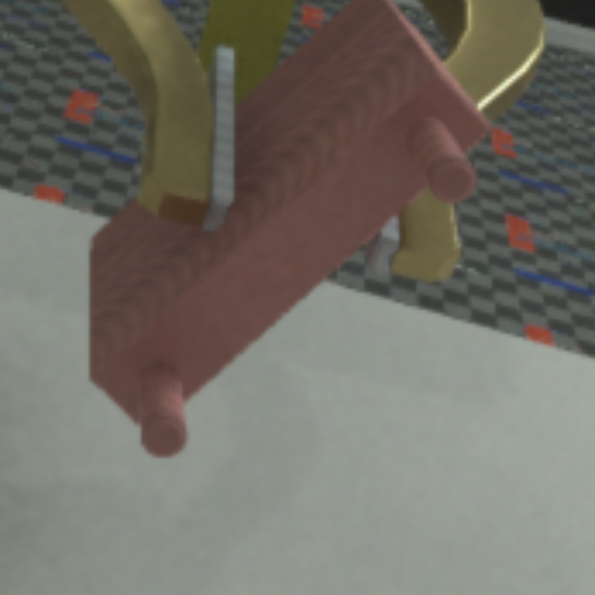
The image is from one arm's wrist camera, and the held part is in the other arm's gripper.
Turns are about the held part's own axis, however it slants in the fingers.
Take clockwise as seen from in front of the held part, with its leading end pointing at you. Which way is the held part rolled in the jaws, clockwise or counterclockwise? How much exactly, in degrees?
32° clockwise
